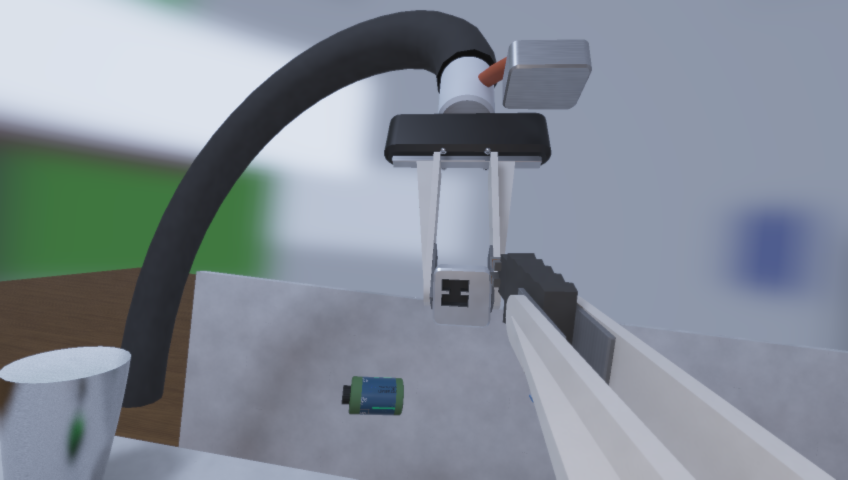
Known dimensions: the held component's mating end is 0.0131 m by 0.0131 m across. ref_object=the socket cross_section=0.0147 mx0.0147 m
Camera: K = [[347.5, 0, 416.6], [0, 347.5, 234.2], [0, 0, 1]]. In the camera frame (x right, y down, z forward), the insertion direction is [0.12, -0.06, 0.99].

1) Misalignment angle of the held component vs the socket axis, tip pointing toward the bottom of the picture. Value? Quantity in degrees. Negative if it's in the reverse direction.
-8

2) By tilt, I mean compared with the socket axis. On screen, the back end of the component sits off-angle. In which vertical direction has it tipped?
Down

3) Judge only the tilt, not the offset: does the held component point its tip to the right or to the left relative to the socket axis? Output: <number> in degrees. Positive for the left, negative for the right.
8

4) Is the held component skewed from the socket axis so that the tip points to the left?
Yes

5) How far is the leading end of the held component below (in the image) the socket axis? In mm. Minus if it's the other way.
-16.4

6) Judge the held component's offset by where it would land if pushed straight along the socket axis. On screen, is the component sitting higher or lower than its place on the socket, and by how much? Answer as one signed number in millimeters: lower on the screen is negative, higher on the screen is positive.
+16.4 mm

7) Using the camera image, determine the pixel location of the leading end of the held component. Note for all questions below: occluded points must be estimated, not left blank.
(501, 268)

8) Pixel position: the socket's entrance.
(455, 293)

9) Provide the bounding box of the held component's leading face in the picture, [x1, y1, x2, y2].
[489, 257, 513, 279]

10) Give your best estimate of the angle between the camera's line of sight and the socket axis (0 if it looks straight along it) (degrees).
13 degrees

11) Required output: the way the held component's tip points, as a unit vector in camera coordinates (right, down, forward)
[-0.02, -0.21, 0.98]

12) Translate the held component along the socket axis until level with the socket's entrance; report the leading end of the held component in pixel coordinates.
(499, 265)

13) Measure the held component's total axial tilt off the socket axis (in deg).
12 degrees
